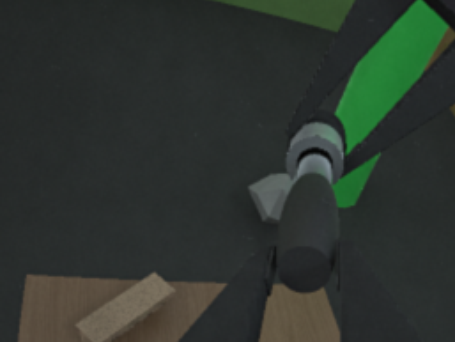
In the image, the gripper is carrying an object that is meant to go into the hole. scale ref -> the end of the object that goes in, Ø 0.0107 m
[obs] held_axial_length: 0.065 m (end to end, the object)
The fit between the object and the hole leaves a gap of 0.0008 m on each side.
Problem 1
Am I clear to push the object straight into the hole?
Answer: Yes. It's lined up and straight, so push it straight in.
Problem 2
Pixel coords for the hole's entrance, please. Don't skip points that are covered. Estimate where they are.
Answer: [314, 164]
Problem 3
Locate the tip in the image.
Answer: [314, 169]
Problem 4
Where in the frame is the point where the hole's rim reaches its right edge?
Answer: [332, 166]
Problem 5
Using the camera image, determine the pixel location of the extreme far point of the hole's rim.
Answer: [312, 181]
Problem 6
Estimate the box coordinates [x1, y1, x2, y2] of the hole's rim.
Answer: [296, 147, 333, 181]
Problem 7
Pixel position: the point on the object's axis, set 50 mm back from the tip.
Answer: [307, 237]
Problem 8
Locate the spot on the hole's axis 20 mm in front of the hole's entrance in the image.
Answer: [312, 185]
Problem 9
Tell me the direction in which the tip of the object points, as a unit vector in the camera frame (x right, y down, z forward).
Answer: [0.01, -0.41, 0.91]
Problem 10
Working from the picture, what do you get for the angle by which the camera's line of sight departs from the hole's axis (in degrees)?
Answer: 18 deg
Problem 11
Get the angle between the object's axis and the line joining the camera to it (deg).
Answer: 18 deg
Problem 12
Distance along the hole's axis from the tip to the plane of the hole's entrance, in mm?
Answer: 5.9 mm
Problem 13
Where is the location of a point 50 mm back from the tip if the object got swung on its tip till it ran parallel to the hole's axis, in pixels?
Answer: [307, 237]
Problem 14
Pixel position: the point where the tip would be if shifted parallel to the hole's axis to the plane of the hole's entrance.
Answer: [315, 164]
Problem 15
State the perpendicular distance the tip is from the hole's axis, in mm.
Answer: 0.3 mm
